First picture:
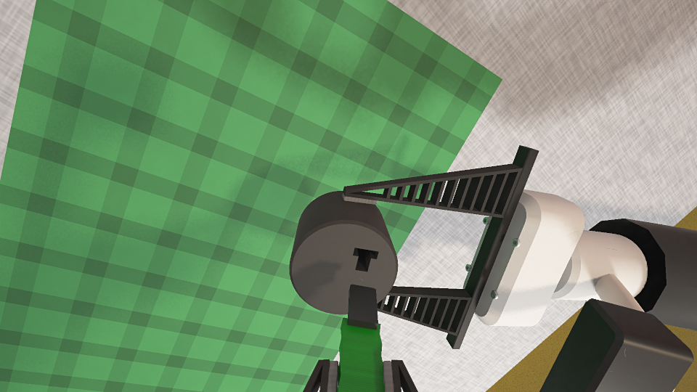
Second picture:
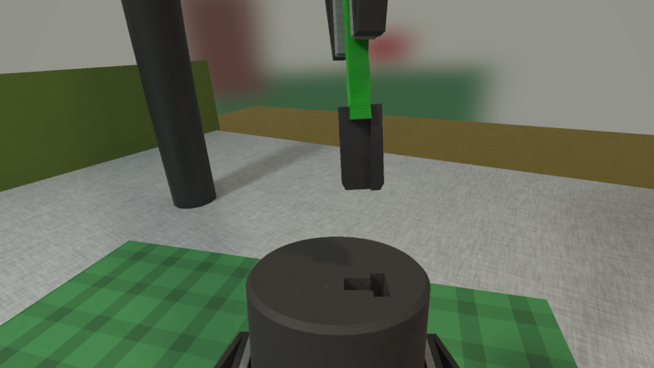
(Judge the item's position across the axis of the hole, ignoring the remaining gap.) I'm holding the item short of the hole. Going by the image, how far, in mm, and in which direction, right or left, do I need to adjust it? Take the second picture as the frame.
1.6 mm, right

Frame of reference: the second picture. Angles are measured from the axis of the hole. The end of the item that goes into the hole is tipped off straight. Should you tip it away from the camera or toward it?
away

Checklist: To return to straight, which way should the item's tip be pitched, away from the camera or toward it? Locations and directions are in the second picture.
The tip should be pitched 4° away from the camera.

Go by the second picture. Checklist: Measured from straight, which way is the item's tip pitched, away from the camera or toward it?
The tip is pitched 4° toward the camera.

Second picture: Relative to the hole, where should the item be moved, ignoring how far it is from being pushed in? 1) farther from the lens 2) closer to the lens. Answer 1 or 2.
2

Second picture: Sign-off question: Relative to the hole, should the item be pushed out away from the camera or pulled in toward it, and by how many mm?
In toward the camera, 3.2 mm

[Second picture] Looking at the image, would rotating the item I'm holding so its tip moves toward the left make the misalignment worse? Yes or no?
No
